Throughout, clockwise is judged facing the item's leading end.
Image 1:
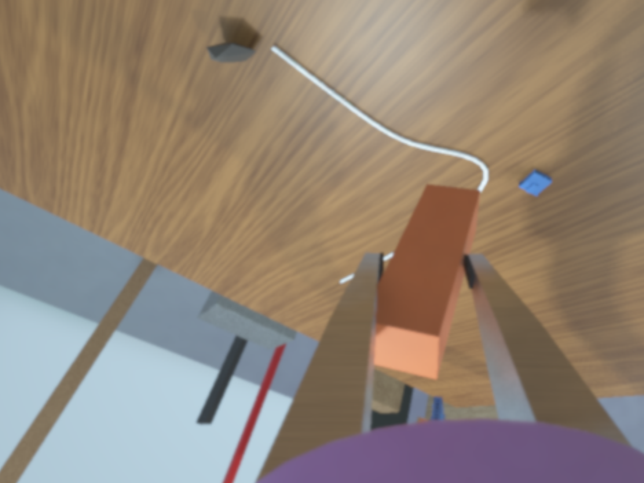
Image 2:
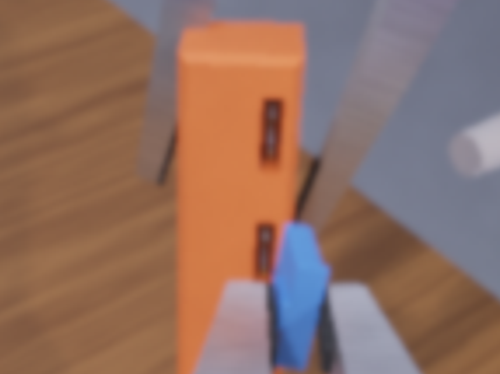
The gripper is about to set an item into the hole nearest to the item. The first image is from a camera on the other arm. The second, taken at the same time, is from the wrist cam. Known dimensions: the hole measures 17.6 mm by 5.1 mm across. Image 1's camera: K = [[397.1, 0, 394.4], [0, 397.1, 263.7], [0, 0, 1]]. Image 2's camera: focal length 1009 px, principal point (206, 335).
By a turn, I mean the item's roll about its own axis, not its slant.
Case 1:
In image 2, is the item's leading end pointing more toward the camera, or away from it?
away

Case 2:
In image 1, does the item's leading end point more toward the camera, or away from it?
toward

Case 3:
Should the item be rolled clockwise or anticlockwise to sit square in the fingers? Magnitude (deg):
clockwise, 8°
